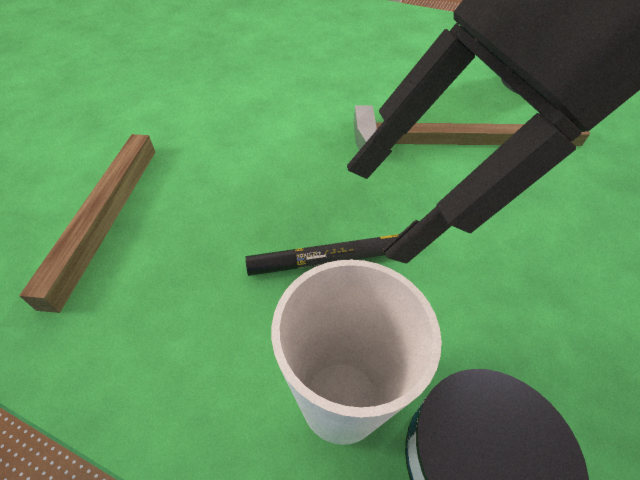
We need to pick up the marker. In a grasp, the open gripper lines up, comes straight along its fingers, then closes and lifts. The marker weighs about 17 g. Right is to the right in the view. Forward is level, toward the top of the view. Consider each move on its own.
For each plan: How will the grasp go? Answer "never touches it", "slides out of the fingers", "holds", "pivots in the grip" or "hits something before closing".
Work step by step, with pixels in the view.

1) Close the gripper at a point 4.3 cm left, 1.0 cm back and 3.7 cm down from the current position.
Open fingertips: (306, 214) and (328, 293)
Their height above the table: 1.4 cm
Way in: clear.
The fingers overlap it by 1.0 cm from their tips.
Width at the pads: 1.5 cm
Once gripped, the pads press on it about 5° from head-on.
Weight: about 17 g
Center of mass: (331, 253)
The pads can hold that.
Answer: holds

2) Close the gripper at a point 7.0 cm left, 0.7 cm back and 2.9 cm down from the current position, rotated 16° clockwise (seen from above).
Open fingertips: (275, 285) and (287, 204)
Their height above the table: 2.1 cm
Way in: clear.
The fingers overlap it by 0.1 cm from their tips.
They meet a corner or a slope.
That's too steep for friction to hold.
Answer: slides out of the fingers

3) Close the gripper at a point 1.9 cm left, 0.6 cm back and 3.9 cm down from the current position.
Open fingertips: (332, 213) and (360, 290)
Their height above the table: 1.1 cm
Way in: clear.
The fingers overlap it by 1.3 cm from their tips.
Width at the pads: 1.5 cm
Once gripped, the pads press on it head-on.
Weight: about 17 g
Center of mass: (331, 253)
The pads can hold that.
Answer: holds

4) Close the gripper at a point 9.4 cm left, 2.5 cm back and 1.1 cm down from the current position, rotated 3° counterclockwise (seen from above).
Open fingertips: (238, 205) and (257, 290)
Their height above the table: 3.9 cm
Way in: clear.
Between the pads: nothing. They close 2.1 cm short of it.
Answer: never touches it

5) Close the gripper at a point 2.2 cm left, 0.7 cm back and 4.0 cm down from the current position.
Open fingertips: (328, 214) and (355, 292)
Their height above the table: 1.1 cm
Way in: clear.
The fingers overlap it by 1.4 cm from their tips.
Width at the pads: 1.5 cm
Once gripped, the pads press on it head-on.
Weight: about 17 g
Center of mass: (331, 253)
The pads can hold that.
Answer: holds

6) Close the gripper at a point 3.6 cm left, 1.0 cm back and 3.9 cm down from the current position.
Open fingertips: (314, 216) and (338, 295)
Their height above the table: 1.1 cm
Way in: clear.
The fingers overlap it by 1.3 cm from their tips.
Width at the pads: 1.5 cm
Once gripped, the pads press on it head-on.
Weight: about 17 g
Center of mass: (331, 253)
The pads can hold that.
Answer: holds

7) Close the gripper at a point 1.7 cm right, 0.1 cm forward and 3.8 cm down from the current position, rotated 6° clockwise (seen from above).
Open fingertips: (376, 206) and (400, 283)
Their height above the table: 1.3 cm
Way in: clear.
The fingers overlap it by 1.2 cm from their tips.
Width at the pads: 1.5 cm
Once gripped, the pads press on it about 5° from head-on.
Weight: about 17 g
Center of mass: (331, 253)
The pads can hold that.
Answer: holds

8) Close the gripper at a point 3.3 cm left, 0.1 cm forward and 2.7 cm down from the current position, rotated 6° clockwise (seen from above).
Open fingertips: (321, 197) and (336, 275)
Their height above the table: 2.4 cm
Way in: clear.
Between the pads: nothing. They close 0.2 cm short of it.
Answer: never touches it
